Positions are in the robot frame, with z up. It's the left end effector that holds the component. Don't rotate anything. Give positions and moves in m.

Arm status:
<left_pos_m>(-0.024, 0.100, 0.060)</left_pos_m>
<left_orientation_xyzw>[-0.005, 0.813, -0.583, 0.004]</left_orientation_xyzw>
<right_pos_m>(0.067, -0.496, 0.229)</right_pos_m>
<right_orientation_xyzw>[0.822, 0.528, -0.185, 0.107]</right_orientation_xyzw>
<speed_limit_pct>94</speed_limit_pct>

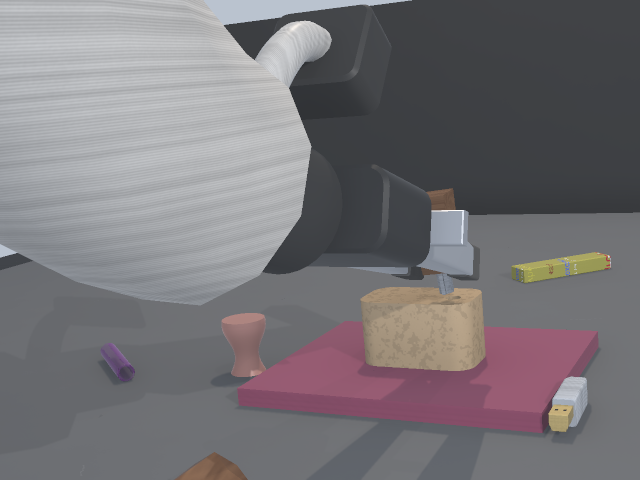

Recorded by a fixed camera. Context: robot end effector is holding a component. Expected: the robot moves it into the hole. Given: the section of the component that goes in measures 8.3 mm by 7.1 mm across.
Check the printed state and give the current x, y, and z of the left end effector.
(-0.024, 0.100, 0.060)
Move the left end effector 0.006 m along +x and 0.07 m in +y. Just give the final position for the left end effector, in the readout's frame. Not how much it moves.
(-0.018, 0.170, 0.060)
